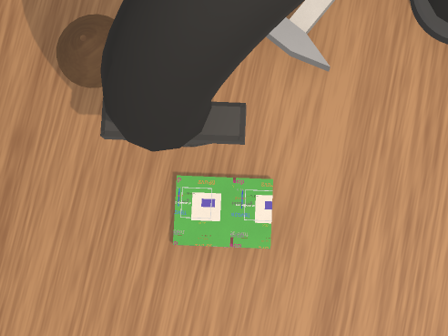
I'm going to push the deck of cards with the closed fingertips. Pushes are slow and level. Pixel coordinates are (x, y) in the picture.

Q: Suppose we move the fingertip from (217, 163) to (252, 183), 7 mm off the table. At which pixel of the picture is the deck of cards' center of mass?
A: (223, 212)

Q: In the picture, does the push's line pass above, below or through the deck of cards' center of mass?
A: Above it

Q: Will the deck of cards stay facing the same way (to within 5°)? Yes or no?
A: No
